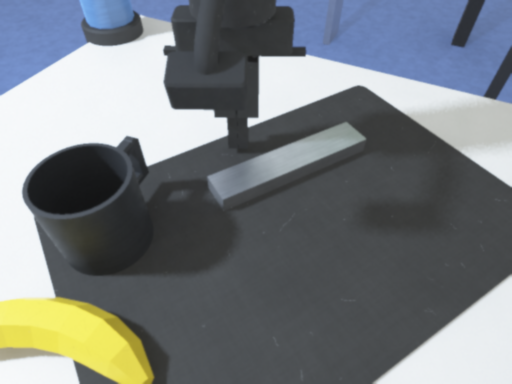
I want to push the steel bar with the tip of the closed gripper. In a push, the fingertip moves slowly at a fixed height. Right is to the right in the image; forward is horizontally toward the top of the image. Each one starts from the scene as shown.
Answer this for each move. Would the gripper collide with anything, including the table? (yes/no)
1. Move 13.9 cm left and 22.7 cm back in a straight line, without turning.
yes
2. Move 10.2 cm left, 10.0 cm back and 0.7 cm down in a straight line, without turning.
yes
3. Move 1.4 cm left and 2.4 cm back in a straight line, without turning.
no
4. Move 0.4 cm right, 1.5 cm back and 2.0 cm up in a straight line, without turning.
no
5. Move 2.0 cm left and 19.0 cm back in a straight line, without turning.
yes
